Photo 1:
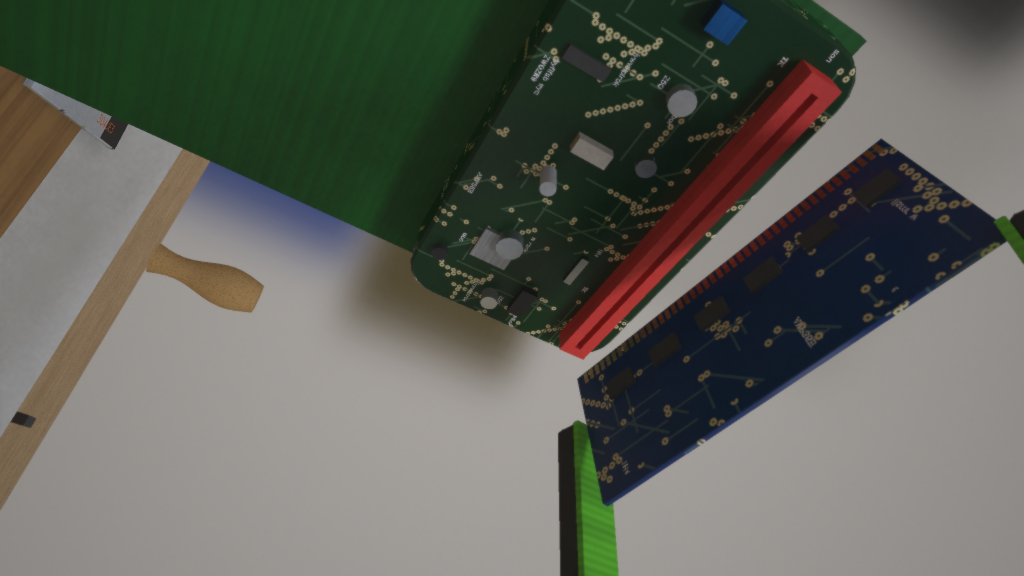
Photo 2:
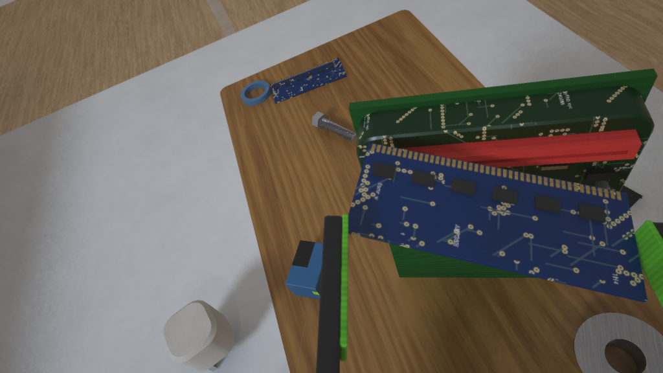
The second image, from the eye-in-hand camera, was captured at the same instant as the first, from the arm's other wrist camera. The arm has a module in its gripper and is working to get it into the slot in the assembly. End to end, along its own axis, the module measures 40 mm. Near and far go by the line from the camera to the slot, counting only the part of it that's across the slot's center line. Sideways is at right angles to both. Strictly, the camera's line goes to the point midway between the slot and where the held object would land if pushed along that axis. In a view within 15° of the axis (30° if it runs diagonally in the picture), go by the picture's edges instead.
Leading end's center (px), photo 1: (713, 273)
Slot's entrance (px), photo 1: (675, 243)
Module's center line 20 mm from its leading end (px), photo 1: (743, 325)
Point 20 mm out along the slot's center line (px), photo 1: (687, 296)
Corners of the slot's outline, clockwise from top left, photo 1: (804, 100), (811, 105), (583, 345), (578, 343)
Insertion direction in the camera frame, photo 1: [0.06, -0.65, 0.76]
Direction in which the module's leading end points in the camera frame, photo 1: [-0.07, -0.57, 0.82]
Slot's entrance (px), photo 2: (493, 161)
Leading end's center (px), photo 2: (491, 167)
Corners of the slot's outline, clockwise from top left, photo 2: (382, 167), (622, 150), (620, 154), (382, 170)
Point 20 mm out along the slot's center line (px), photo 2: (500, 204)
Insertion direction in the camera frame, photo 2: [0.10, -0.81, 0.57]
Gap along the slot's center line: 0.90 cm
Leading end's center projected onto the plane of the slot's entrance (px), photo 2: (488, 148)
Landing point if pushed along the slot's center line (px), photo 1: (706, 250)
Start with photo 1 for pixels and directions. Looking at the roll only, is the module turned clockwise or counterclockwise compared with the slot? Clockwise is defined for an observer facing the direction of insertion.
Clockwise
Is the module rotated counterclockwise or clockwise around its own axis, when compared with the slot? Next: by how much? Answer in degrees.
13.7° clockwise
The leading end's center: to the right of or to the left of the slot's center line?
Right
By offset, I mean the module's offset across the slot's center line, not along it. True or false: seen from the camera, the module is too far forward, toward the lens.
False
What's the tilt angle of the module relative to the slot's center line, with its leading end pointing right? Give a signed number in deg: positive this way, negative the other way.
-8.6
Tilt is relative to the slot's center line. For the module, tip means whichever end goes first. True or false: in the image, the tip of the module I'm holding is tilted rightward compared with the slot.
False
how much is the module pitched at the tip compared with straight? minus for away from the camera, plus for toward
-3.1°
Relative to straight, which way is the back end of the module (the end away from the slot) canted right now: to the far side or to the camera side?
Camera side
